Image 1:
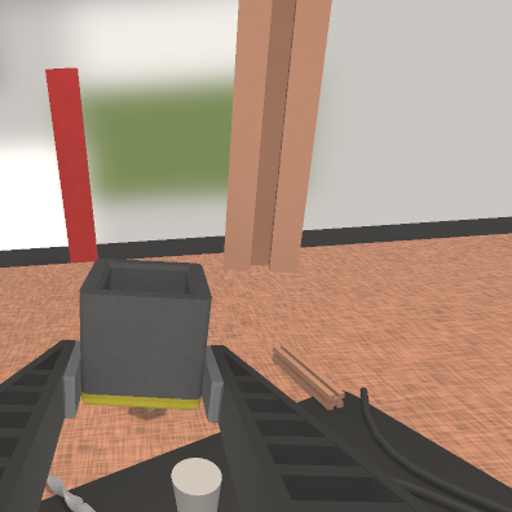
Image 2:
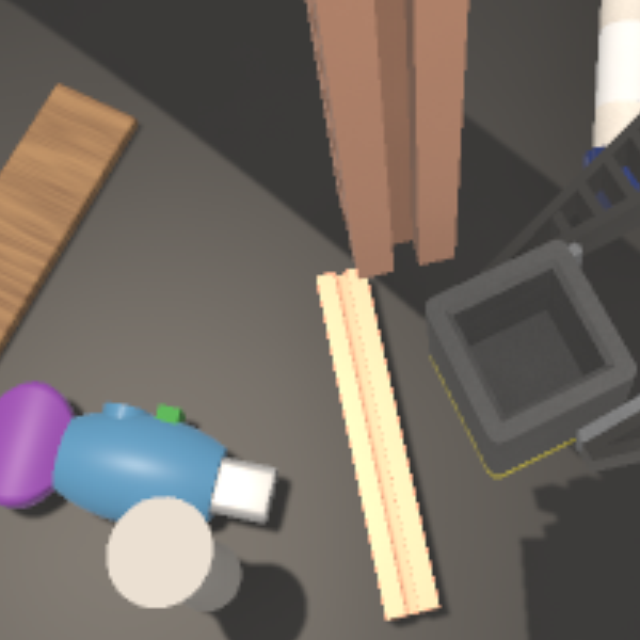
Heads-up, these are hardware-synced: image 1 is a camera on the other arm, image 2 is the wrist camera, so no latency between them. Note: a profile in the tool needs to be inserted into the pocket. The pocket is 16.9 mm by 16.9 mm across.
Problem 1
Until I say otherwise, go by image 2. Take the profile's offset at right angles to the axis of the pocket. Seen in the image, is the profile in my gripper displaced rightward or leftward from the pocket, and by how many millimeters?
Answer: Leftward, 20 mm
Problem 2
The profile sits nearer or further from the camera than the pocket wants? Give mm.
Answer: Further, 18 mm.
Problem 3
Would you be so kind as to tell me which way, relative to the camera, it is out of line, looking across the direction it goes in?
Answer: Away from the camera
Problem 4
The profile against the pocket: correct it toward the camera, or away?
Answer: toward the camera
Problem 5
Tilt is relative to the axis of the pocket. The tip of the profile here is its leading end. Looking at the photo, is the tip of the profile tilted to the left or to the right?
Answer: To the left.
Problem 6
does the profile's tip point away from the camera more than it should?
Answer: yes
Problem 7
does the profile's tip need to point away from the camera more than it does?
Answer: no
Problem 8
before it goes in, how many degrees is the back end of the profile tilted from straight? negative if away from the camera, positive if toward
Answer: +3°
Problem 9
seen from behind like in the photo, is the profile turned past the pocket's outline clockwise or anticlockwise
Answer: clockwise
